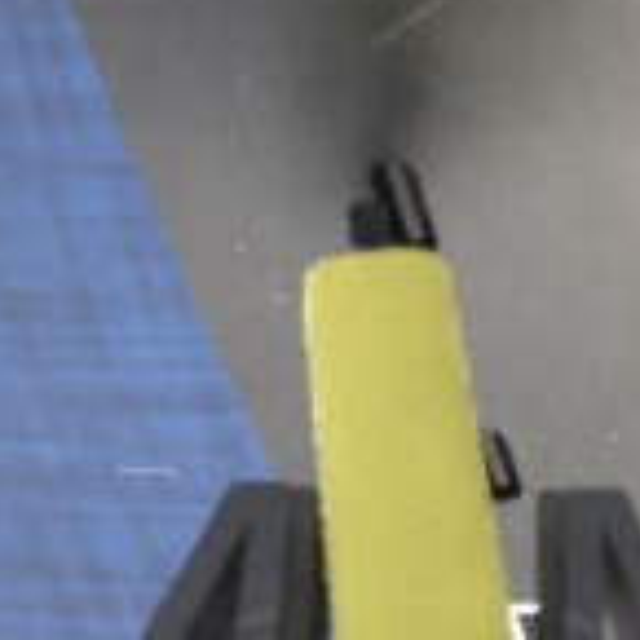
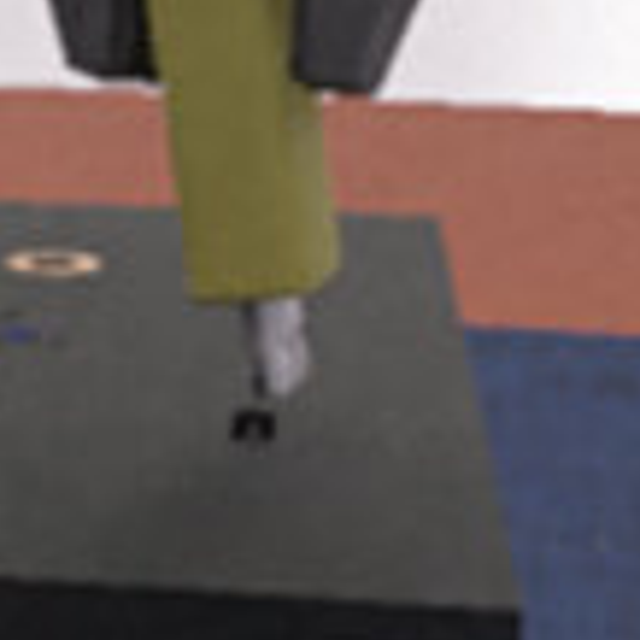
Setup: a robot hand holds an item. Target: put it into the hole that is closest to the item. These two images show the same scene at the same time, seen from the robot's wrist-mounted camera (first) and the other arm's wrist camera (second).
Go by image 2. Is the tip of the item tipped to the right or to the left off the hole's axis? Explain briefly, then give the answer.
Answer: Tip at (282, 387)
20 mm back along its center line: (241, 95)
If it were straight, that would be at (286, 94)
The difference has a component of 44.4 px to the left
At about 15.07 px/mm, that's 44.4 / 15.07 = 2.9 mm
Its rear end leans asin(2.9 / 20) = 8° that way, so its tip points to the right
Answer: right
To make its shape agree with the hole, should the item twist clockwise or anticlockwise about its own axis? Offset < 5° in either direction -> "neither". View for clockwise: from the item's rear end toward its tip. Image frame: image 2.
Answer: anticlockwise
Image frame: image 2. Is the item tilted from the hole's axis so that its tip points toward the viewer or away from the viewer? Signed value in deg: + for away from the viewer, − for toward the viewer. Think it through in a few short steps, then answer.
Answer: If it were straight, the item would be seen about 76° from end-on
It's seen about 79° from end-on
Its rear end leans 79 - 76 = 3° away from the viewer, so its tip points toward the viewer
Answer: -3
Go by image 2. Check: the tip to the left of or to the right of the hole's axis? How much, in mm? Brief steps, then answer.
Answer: Tip at (282, 387), hole at (253, 425)
Gap along the axis ≈ 2.7 mm
Pushed straight in, it lands at (282, 426)
Its miss has a component of 29.3 px to the right
Scale that way ≈ 14.98 px/mm
Offset = 29.3 / 14.98 = 2.0 mm
Answer: 2.0 mm right
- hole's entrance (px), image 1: (404, 211)
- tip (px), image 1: (369, 244)
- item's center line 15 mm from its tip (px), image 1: (394, 433)
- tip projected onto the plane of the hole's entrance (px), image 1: (373, 214)
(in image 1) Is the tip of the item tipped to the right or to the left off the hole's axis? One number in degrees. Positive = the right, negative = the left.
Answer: -9
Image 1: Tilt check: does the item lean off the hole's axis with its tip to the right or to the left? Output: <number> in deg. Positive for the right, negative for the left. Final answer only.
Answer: -9
